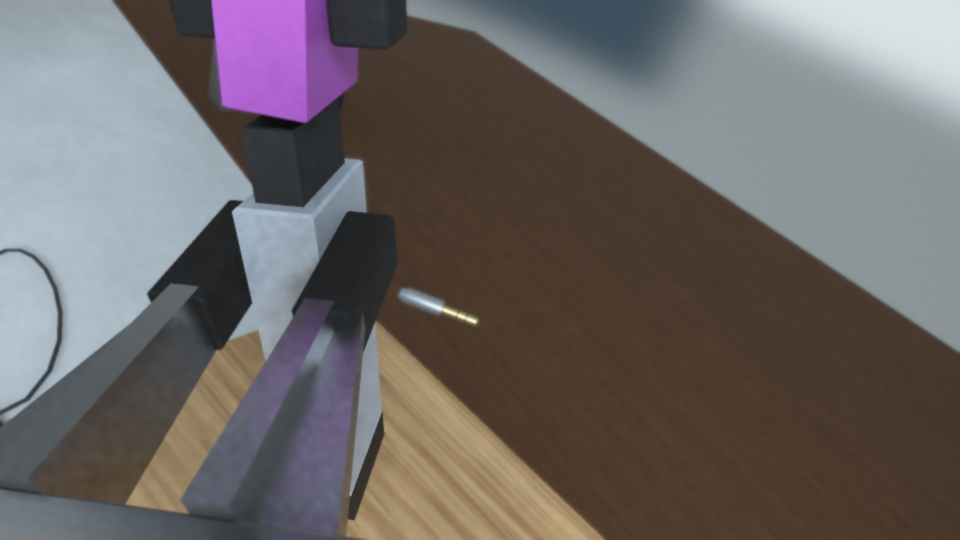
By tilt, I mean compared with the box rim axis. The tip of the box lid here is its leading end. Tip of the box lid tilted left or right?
Left
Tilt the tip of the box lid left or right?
Right
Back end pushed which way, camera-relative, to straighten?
Away from the camera.
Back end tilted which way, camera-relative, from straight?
Toward the camera.
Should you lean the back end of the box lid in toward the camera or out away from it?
away
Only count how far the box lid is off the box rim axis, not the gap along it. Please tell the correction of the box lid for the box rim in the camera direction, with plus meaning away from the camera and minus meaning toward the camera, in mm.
-2 mm
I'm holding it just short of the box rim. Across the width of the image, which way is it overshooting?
To the right.
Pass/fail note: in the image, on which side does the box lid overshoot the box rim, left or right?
Right
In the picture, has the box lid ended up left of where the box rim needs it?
No
